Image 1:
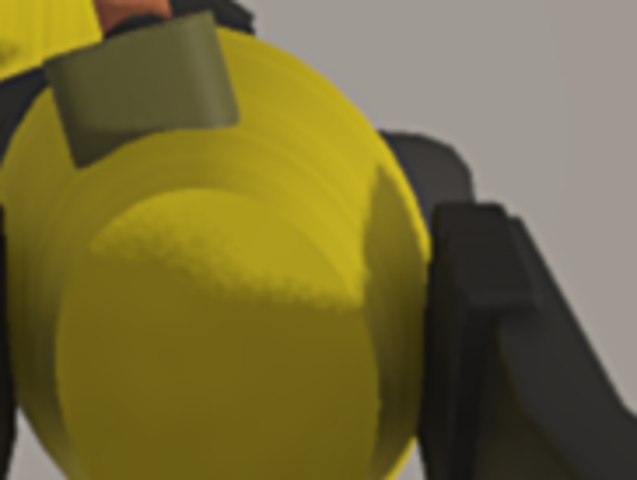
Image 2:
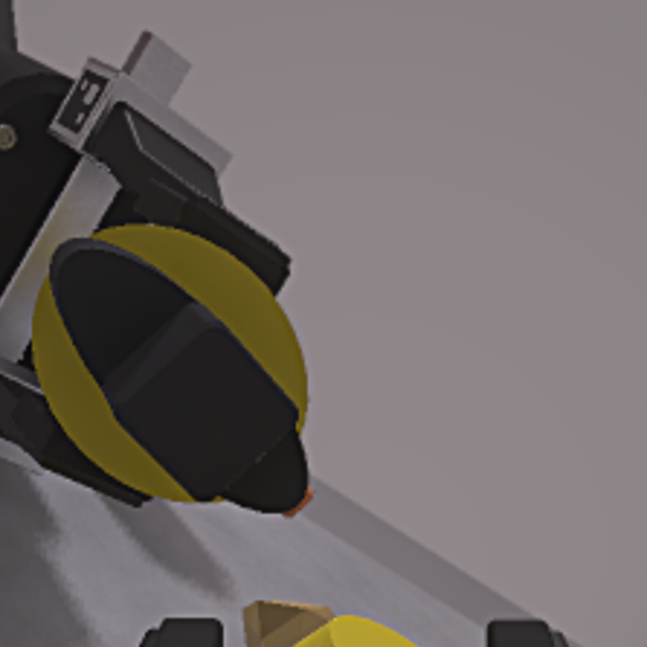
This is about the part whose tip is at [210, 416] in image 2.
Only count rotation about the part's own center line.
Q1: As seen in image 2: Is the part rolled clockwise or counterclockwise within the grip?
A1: Clockwise

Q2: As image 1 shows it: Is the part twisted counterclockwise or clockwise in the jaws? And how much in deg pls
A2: Counterclockwise, 16°

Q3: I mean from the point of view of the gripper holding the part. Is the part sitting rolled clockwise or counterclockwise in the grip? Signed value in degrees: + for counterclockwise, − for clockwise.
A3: 16
